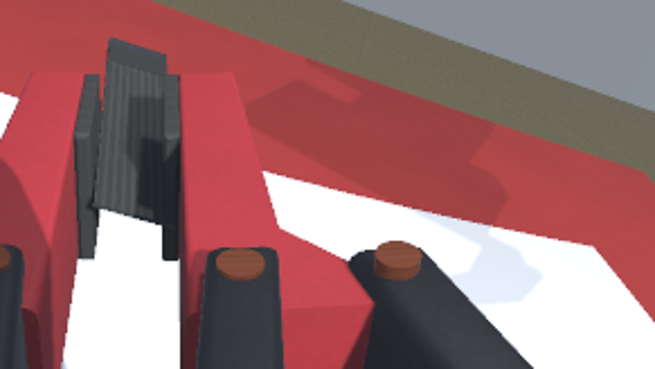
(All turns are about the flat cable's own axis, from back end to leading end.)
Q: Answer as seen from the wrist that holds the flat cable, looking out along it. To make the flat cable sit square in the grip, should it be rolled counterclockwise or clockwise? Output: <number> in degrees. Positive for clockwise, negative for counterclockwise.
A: -20
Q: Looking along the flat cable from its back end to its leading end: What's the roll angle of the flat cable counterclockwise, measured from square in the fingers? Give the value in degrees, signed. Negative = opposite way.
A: -20
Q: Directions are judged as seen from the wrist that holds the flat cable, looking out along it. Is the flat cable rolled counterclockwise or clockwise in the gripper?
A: clockwise
